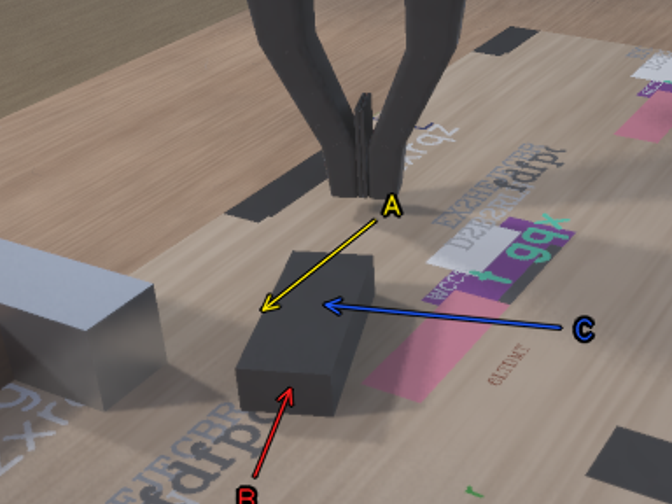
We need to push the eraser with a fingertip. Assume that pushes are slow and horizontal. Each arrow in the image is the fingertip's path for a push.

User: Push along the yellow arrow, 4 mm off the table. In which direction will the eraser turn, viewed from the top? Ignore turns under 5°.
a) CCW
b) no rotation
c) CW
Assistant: a
